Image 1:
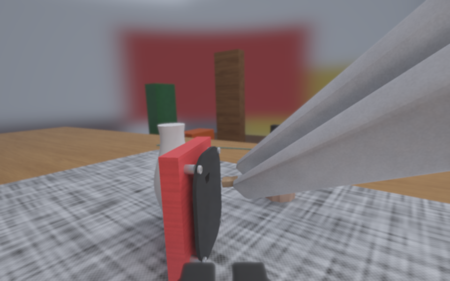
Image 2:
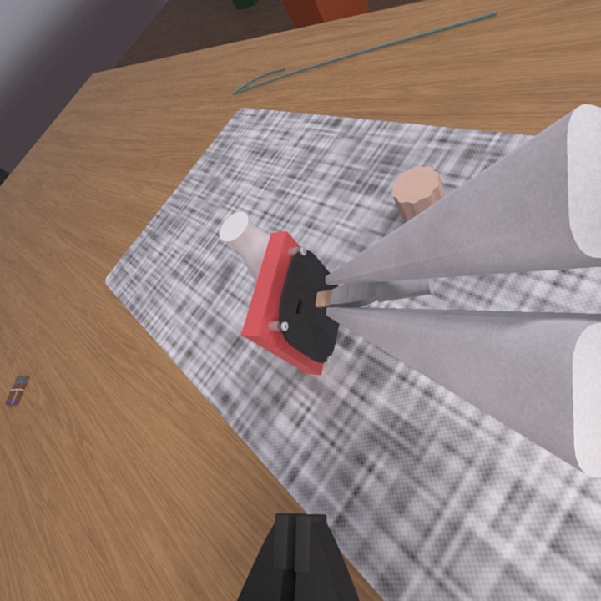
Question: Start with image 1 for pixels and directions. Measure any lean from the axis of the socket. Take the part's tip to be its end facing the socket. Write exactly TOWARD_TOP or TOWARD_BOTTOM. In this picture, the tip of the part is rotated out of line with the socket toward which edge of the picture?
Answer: TOWARD_BOTTOM

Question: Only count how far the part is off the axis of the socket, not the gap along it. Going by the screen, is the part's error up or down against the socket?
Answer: The error is down on the screen.

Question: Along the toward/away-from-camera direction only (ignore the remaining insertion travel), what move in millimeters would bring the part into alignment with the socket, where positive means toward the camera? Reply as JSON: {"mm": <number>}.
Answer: {"mm": 6}

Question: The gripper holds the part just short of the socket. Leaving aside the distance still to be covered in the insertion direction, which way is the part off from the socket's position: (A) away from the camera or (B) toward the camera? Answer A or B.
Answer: A
